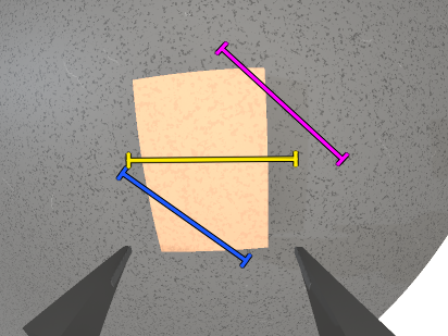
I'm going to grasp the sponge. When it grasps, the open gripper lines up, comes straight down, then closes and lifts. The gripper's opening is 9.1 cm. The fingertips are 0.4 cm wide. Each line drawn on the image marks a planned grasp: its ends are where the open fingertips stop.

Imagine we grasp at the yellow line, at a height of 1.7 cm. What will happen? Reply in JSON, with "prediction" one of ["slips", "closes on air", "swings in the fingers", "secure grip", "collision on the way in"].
{"prediction": "secure grip"}
